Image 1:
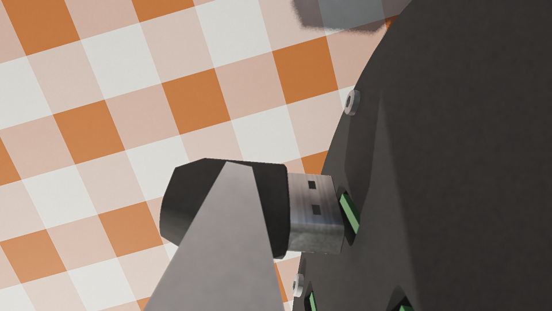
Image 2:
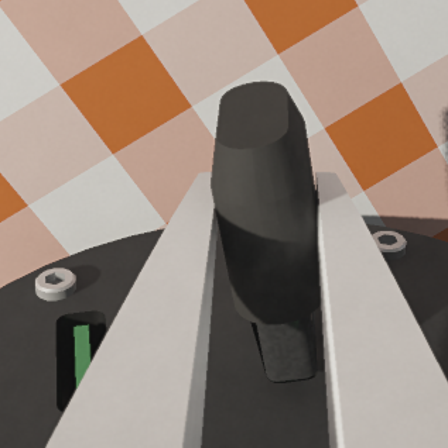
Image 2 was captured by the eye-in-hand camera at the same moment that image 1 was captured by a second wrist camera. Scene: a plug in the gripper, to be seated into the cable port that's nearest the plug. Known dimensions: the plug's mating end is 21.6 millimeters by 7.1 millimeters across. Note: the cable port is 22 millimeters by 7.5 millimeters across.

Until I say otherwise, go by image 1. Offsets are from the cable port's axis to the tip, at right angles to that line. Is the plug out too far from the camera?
No
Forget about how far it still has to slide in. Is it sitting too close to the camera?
Yes
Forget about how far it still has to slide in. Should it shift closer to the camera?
No
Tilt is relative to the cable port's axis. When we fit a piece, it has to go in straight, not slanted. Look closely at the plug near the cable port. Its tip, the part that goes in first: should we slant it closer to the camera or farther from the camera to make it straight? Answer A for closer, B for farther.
B
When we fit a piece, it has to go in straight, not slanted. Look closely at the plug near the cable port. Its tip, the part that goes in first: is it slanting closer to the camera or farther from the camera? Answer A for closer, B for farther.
A
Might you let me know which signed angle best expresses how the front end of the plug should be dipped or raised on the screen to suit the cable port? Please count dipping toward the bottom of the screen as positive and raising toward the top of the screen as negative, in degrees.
+8°
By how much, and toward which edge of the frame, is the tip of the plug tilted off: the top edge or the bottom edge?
8° toward the top edge
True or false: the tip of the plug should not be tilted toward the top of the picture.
True
